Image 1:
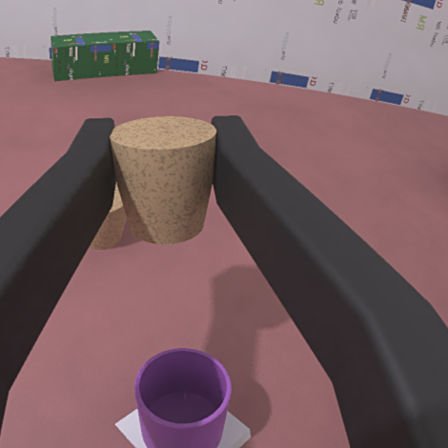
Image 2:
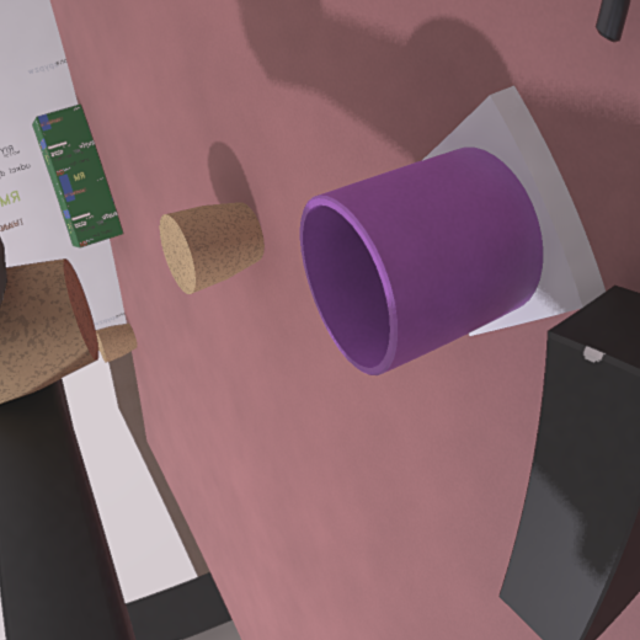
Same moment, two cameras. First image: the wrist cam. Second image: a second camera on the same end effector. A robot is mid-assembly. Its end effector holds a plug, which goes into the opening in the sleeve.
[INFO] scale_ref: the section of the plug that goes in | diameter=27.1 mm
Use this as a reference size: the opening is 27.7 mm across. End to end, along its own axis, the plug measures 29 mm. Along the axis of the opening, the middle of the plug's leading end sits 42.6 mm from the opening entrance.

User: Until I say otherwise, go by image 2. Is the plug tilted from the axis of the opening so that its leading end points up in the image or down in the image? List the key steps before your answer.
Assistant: Leading end at (82, 309)
10 mm back along its center line: (36, 323)
If it were straight, that would be at (36, 326)
The difference has a component of 2.7 px up in the image
At about 4.82 px/mm, that's 2.7 / 4.82 = 0.6 mm
Its tail end leans asin(0.6 / 10) = 3° that way, so its leading end points down in the image
=> Down
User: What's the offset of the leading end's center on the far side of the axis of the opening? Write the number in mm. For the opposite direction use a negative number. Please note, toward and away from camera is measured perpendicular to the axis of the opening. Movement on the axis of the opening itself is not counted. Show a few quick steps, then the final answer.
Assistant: Image 2: leading end at (82, 309), opening at (343, 287)
Image 1: leading end at (166, 224), opening at (182, 385)
Let g be the gap along the axis, d the offset away from image 2's camera, and s the offset downward in image 2
s ≈ -12.5 mm
In image 2 it looks 49.6 mm out along the axis: 0.91 g + 0.42 d + 0.03 s = 49.6
In image 1 it looks -5.6 mm across the axis (right is positive): -0.58 d - 0.81 s = -5.6
Solving: g = 42.4 mm, d = 27.1 mm
=> +27.1
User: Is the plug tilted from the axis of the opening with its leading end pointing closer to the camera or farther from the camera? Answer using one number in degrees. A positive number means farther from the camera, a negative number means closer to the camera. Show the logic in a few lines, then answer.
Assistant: Leading end at (82, 309)
10 mm back along its center line: (36, 323)
If it were straight, that would be at (36, 326)
The difference has a component of 0.8 px farther from the camera
At about 0.61 px/mm, that's 0.8 / 0.61 = 1.3 mm
Its tail end leans asin(1.3 / 10) = 7° that way, so its leading end points closer to the camera
=> -7
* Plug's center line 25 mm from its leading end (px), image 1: (163, 144)
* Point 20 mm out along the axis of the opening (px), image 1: (183, 350)
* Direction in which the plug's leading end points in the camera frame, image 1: [0.03, 0.92, 0.40]
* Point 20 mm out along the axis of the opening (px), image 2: (236, 328)
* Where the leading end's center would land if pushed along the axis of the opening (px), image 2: (270, 240)
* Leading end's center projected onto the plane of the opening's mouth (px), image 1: (168, 316)
